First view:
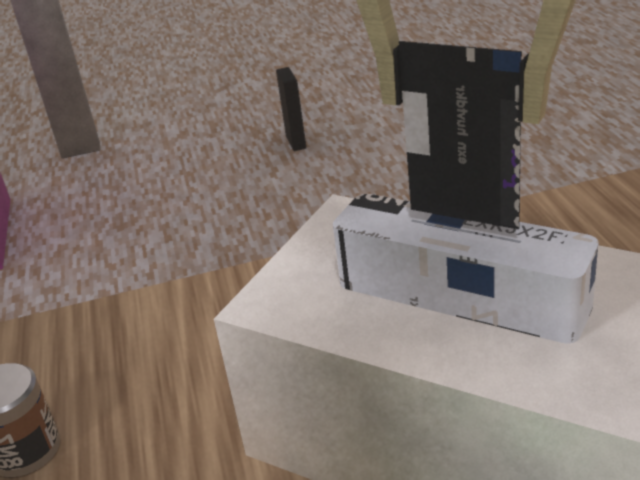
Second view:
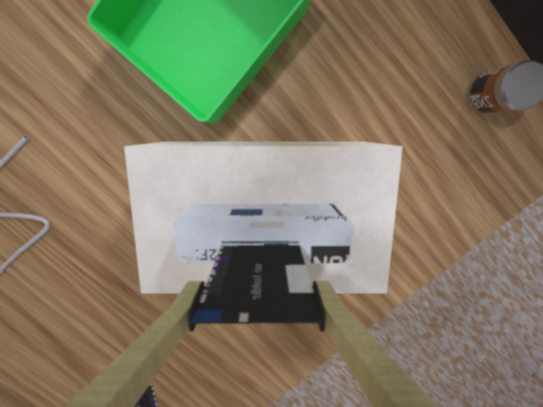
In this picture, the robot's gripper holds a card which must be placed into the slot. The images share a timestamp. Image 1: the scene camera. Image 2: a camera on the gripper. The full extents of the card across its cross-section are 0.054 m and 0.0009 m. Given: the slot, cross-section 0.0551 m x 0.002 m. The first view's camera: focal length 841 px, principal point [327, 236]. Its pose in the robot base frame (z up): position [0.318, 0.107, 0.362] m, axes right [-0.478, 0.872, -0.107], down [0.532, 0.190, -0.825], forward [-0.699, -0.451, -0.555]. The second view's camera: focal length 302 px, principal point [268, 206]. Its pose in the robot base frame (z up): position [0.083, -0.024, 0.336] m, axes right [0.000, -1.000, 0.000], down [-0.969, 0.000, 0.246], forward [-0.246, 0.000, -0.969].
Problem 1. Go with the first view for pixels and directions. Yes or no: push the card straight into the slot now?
Yes. It's lined up and straight, so push it straight in.
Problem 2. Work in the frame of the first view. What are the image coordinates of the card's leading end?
[463, 219]
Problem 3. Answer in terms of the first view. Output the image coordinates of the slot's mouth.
[464, 230]
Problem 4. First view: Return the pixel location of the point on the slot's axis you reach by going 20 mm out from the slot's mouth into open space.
[463, 195]
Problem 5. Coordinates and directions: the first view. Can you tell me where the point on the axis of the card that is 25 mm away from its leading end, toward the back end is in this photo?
[462, 173]
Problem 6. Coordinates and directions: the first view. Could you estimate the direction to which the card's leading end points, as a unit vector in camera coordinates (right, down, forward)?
[0.12, 0.83, 0.55]
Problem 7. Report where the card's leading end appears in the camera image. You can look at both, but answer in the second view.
[260, 245]
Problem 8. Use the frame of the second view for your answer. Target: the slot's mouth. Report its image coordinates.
[260, 242]
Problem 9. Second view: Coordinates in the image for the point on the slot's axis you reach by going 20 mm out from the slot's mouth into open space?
[259, 253]
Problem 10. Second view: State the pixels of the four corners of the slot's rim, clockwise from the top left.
[222, 241], [298, 241], [298, 243], [222, 243]
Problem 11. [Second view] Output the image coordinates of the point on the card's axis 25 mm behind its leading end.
[259, 260]
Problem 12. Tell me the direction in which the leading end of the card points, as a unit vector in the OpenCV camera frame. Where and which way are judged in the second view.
[-0.01, -0.25, 0.97]
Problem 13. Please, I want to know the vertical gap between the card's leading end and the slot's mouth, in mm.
6.8
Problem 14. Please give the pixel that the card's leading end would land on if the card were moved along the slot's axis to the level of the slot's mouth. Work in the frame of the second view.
[260, 242]
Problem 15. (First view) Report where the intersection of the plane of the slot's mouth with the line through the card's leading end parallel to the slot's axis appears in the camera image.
[463, 231]
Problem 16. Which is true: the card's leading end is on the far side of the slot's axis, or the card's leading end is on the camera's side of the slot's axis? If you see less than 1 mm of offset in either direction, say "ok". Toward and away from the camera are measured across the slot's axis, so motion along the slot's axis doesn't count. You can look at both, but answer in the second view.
ok
